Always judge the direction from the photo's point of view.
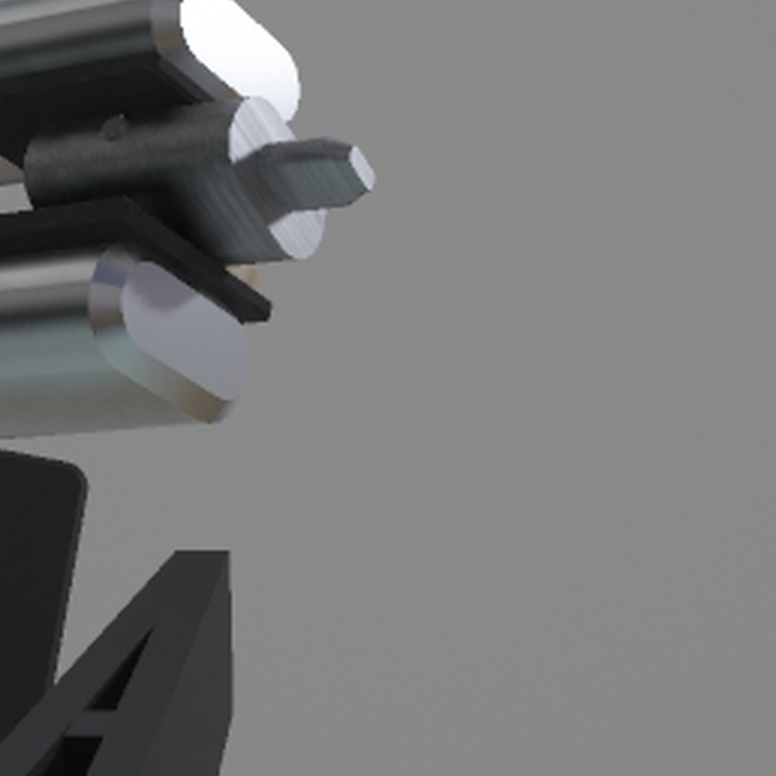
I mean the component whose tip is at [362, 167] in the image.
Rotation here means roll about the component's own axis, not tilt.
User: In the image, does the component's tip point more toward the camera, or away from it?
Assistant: Toward

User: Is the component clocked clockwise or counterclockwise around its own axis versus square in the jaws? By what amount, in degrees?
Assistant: Clockwise, 17.0°
